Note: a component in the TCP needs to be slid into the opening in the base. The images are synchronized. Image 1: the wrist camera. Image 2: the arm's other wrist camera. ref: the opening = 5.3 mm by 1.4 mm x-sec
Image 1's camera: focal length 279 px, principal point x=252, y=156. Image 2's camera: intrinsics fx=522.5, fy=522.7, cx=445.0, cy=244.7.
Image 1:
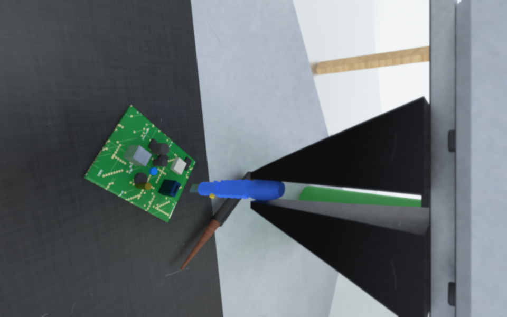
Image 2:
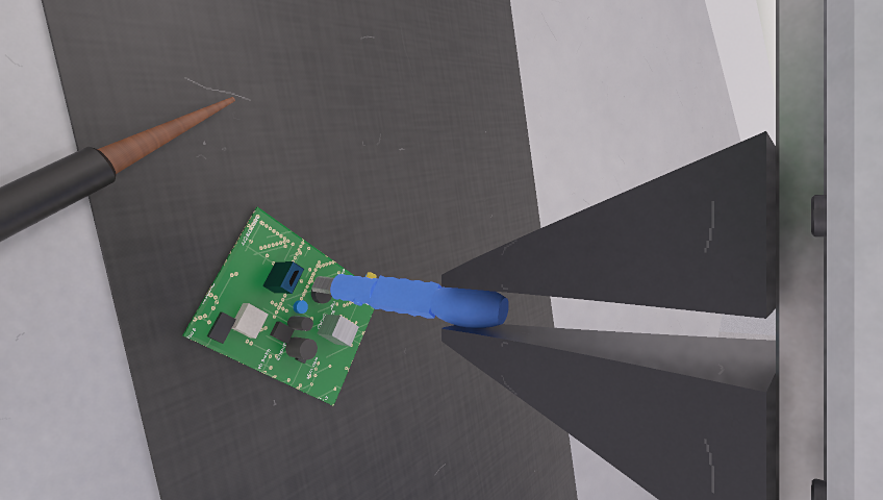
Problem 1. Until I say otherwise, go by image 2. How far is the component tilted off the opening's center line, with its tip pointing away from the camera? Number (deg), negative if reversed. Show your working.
Tip at x=315, y=282
50 mm back along its center line: x=472, y=306
If it were straight, that would be at x=454, y=285
The difference has a component of 21.7 px further from the camera
At about 2.94 px/mm, that's 21.7 / 2.94 = 7.4 mm
Its rear end leans asin(7.4 / 50) = 9° that way, so its tip points nearer to the camera
Answer: -9
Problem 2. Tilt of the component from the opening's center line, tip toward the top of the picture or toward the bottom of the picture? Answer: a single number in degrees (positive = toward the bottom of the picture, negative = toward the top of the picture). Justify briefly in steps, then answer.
Tip at x=315, y=282
50 mm back along its center line: x=472, y=306
If it were straight, that would be at x=454, y=285
The difference has a component of 21.9 px toward the bottom of the picture
At about 4.65 px/mm, that's 21.9 / 4.65 = 4.7 mm
Its rear end leans asin(4.7 / 50) = 5° that way, so its tip points toward the top of the picture
Answer: -5
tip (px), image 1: x=191, y=188
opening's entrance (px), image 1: x=176, y=189
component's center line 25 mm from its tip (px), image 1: x=224, y=188
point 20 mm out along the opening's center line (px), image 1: x=203, y=192
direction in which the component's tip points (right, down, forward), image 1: [-0.76, 0.07, 0.65]
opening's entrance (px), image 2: x=293, y=277
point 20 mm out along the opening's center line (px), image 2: x=336, y=277
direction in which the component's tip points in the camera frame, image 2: [-0.84, -0.07, 0.55]
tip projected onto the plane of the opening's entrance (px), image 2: x=292, y=282
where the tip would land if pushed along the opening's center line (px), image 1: x=176, y=186
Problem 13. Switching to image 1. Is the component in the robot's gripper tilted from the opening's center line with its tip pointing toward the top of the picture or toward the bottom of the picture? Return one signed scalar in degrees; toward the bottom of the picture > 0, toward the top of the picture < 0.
+4
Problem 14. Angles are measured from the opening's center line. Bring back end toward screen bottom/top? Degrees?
Toward screen bottom, 4°
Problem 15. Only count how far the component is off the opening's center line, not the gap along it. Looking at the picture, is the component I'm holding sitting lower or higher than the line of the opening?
higher
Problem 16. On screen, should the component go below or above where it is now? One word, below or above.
below
